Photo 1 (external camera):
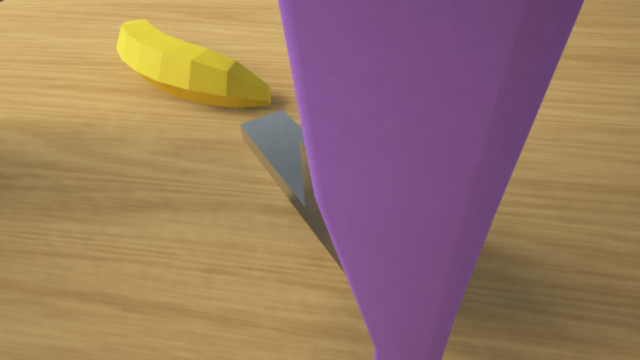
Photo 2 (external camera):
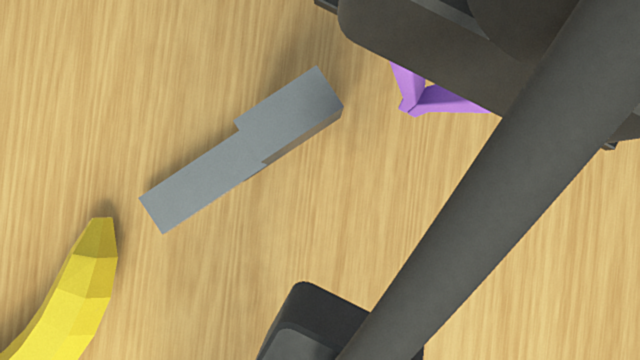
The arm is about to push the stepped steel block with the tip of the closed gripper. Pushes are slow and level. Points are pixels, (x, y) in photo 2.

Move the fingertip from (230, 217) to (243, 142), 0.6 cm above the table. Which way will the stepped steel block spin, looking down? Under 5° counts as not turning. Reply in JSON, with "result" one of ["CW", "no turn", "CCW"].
{"result": "CW"}
